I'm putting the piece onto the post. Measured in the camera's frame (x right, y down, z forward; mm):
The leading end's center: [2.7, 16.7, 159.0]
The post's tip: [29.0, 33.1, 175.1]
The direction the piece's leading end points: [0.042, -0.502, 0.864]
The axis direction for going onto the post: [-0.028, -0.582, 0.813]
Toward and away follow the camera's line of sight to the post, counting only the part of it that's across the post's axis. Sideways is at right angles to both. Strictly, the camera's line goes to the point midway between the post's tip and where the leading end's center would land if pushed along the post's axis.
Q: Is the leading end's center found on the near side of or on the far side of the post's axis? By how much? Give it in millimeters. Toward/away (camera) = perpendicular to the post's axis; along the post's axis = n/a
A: 26.7 mm to the near side
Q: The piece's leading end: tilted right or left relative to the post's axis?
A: right
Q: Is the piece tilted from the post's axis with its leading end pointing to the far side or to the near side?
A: far side
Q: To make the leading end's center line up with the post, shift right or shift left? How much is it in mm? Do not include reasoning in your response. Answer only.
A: 22.3 mm right
